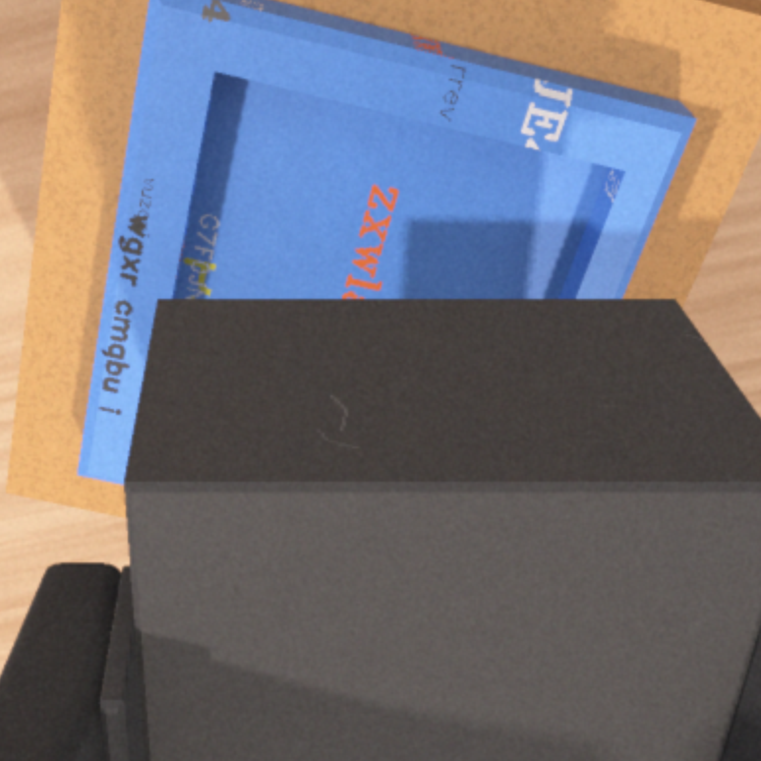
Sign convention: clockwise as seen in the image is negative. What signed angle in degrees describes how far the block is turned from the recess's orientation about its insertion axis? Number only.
12
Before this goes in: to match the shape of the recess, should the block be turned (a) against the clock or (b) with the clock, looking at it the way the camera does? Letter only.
b
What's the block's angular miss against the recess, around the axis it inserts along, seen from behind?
12 degrees counterclockwise
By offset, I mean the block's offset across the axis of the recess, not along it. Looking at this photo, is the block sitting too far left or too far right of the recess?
It's sitting too far right.
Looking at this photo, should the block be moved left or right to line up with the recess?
It should be moved left.
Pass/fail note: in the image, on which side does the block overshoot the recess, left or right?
Right
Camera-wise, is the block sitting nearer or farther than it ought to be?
farther
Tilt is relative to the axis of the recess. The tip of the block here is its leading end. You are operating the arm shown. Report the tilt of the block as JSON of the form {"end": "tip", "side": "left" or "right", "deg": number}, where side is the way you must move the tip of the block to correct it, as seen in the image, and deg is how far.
{"end": "tip", "side": "right", "deg": 3}
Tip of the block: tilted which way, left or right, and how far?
3° to the left
